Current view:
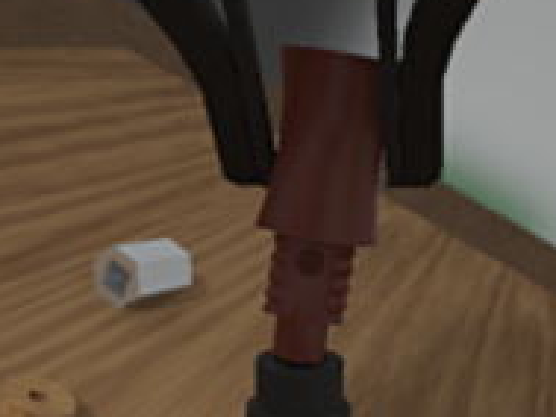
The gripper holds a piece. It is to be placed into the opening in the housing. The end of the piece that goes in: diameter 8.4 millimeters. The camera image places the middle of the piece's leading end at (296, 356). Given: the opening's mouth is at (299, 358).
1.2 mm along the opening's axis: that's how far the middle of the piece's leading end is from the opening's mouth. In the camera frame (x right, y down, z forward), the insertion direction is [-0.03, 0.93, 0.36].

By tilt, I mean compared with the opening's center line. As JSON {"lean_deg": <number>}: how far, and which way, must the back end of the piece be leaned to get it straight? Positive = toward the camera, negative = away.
{"lean_deg": 4.9}

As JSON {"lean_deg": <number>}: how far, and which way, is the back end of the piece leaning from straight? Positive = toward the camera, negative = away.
{"lean_deg": -4.9}

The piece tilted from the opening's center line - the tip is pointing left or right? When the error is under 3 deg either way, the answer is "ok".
left

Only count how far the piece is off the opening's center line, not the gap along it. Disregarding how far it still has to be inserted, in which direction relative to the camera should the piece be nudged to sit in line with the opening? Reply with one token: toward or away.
away

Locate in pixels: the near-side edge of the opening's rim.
(299, 367)

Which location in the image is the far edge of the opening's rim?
(300, 349)

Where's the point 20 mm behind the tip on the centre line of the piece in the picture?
(317, 228)

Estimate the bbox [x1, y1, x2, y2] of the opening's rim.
[271, 349, 328, 367]

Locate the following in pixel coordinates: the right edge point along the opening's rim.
(328, 359)

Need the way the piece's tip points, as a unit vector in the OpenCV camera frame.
[-0.16, 0.95, 0.28]

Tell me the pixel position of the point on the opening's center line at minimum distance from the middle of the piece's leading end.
(300, 351)

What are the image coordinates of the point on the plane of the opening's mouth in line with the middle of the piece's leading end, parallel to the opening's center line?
(296, 363)
